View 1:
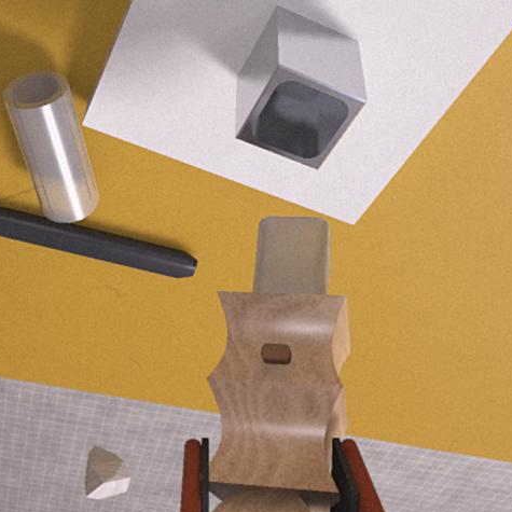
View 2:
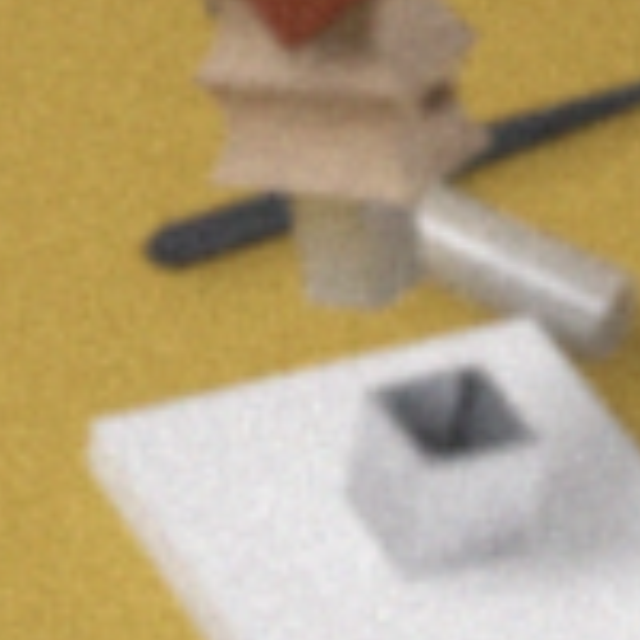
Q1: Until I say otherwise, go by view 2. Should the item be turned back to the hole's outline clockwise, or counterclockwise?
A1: clockwise
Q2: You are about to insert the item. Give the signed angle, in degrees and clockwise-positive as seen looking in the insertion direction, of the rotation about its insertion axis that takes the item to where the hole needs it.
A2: +33°
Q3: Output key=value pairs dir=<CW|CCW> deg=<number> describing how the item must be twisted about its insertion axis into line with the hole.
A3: dir=CW deg=33
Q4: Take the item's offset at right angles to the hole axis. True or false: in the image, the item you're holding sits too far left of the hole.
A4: True
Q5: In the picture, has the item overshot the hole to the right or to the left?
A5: It has overshot to the left.
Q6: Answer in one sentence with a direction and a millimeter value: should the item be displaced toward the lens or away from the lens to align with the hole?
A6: It should be displaced 9.0 mm toward the lens.
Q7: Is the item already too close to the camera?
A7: No
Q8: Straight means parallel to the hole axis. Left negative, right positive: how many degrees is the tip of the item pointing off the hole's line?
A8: 16°
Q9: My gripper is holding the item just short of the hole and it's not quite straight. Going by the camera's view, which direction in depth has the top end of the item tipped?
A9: Away from the camera
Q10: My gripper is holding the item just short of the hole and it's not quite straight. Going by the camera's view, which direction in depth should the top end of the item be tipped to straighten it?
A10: Toward the camera
